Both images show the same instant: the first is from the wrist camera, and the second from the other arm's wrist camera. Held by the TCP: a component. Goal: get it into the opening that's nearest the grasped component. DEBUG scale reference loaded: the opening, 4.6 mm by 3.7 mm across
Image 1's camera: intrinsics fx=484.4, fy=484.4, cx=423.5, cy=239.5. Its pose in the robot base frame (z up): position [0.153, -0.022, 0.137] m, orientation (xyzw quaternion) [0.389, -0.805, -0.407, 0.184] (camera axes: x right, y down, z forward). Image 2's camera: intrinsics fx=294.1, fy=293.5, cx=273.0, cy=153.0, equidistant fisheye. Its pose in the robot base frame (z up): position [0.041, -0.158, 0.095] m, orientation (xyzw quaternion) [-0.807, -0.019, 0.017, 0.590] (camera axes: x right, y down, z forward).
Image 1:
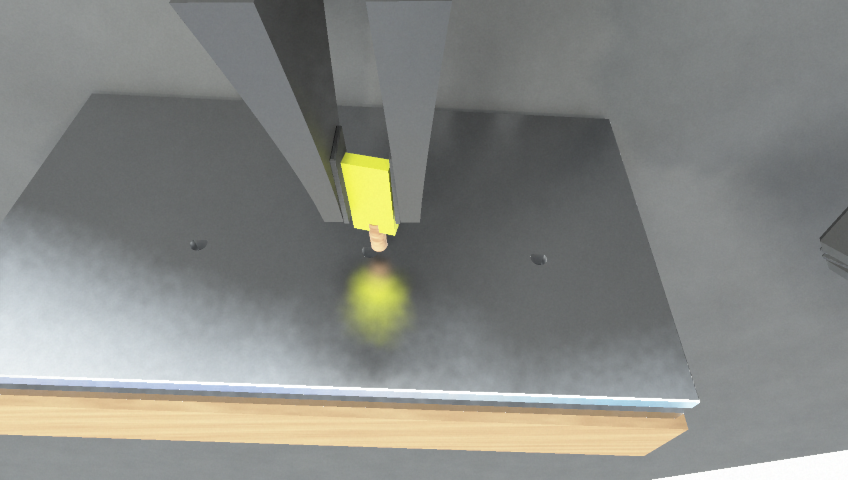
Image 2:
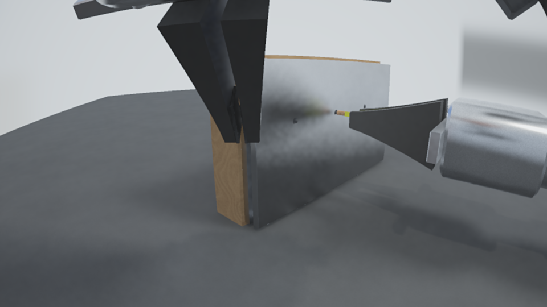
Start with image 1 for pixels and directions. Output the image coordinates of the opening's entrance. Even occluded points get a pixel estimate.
[370, 251]
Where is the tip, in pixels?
[379, 245]
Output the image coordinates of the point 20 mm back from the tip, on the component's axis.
[371, 196]
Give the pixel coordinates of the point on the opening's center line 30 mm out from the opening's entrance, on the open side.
[364, 176]
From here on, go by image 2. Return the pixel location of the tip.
[338, 113]
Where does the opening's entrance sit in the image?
[336, 112]
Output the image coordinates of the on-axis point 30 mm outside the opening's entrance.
[371, 118]
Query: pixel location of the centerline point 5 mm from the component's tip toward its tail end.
[343, 114]
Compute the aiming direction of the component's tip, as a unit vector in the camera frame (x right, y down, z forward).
[-0.76, -0.19, 0.63]
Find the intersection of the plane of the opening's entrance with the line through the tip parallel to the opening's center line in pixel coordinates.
[334, 112]
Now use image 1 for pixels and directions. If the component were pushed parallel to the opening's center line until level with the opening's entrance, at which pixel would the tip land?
[379, 252]
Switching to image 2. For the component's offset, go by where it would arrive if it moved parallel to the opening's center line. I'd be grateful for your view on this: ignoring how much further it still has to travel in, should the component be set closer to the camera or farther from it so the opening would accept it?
farther
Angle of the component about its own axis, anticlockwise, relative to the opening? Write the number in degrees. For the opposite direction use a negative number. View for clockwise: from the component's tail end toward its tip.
-13
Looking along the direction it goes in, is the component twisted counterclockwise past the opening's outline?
No.
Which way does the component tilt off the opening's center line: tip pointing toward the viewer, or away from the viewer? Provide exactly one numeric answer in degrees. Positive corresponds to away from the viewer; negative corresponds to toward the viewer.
-3
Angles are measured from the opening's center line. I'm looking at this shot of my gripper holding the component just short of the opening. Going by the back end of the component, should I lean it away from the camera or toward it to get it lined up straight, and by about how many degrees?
Toward the camera, 3°
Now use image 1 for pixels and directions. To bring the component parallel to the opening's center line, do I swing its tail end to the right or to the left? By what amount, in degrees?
right, 4 degrees
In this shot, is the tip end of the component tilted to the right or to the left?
It's tilted to the right.
